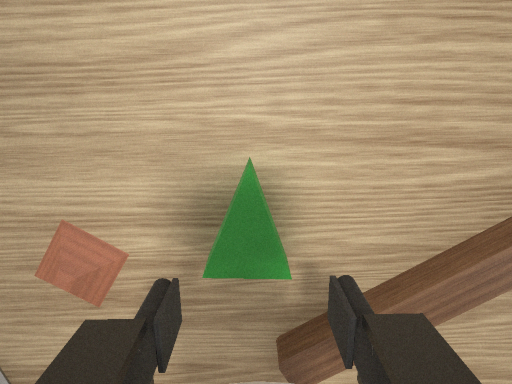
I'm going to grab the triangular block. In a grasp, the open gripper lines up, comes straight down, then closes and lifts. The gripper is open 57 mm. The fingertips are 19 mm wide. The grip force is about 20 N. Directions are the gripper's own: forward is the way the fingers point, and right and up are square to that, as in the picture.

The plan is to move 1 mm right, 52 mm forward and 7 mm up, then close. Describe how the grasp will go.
It's held firmly, and lifts cleanly.

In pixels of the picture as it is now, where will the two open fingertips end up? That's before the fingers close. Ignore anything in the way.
(202, 230) and (307, 228)
